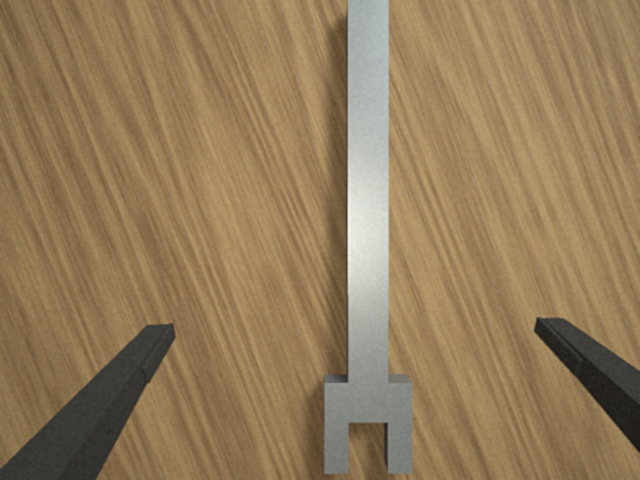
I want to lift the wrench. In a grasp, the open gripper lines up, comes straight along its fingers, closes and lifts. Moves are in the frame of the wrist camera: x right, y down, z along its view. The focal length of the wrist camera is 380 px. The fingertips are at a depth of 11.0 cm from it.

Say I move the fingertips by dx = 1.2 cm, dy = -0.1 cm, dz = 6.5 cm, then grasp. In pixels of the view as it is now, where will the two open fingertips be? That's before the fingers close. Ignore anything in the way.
[254, 294] and [480, 291]

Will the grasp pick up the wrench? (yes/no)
yes

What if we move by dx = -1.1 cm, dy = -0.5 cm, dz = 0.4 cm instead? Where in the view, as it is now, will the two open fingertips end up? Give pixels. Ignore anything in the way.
[142, 311] and [488, 305]

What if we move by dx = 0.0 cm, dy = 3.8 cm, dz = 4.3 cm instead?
[215, 398] and [474, 393]

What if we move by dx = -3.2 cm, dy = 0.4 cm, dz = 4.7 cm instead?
[139, 313] and [391, 309]

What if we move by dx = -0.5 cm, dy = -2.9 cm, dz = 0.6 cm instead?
[165, 229] and [505, 223]

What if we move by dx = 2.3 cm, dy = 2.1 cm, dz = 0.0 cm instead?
[254, 403] and [614, 397]

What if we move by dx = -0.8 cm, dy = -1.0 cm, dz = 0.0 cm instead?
[147, 296] and [507, 290]

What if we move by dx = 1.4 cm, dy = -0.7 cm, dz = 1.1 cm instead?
[231, 299] and [557, 293]

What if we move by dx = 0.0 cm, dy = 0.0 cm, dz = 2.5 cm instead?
[202, 313] and [494, 308]
